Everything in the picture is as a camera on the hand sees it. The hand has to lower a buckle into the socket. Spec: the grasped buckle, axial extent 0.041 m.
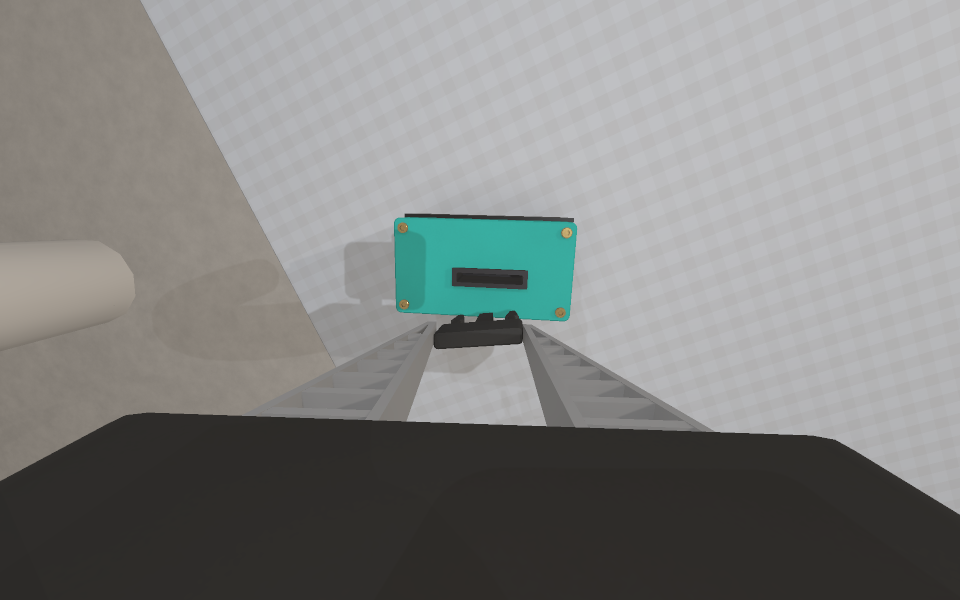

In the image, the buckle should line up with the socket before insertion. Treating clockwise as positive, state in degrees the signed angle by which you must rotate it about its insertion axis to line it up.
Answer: +8.1°
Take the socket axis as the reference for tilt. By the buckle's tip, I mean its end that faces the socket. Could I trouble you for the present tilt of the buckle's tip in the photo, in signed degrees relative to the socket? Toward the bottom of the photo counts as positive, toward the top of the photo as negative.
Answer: +2.1°
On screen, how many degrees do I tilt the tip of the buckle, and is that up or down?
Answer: 2.1°, up
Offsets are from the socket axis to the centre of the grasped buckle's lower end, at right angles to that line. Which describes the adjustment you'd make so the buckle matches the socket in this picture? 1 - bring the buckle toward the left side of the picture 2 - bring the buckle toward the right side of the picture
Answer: 2
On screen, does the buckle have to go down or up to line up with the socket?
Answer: Up
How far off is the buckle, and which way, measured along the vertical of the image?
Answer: 20.5 mm toward the bottom
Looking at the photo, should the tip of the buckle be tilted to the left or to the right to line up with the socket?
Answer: To the left.
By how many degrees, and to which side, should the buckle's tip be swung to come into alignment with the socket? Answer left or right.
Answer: 1.8 degrees, left
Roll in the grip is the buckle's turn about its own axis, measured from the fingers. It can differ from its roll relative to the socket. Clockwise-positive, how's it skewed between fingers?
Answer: -7.9°
